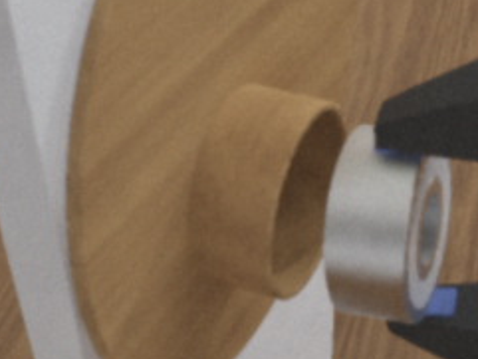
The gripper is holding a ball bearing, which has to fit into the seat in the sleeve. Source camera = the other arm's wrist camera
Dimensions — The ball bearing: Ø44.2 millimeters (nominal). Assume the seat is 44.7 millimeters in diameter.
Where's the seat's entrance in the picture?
(311, 204)
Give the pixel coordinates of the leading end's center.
(355, 220)
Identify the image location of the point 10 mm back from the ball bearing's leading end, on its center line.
(396, 224)
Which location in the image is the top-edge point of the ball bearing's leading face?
(368, 125)
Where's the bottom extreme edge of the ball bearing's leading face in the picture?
(343, 312)
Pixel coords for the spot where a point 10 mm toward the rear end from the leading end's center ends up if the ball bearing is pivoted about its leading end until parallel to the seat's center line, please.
(395, 230)
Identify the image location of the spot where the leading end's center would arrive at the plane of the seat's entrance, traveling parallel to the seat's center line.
(305, 206)
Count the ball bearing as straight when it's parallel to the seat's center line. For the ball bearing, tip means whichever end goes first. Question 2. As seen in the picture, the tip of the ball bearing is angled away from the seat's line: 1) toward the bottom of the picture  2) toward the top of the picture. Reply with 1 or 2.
1
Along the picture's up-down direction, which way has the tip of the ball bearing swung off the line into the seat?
Downward
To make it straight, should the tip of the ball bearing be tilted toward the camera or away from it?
The tip should be tilted 1.6° toward the camera.
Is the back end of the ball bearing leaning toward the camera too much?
Yes
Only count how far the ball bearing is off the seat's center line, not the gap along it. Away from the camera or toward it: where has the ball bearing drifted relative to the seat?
Toward it
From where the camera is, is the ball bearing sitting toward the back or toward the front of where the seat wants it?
front
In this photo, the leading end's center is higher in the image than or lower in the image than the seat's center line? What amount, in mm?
Lower, 1.0 mm
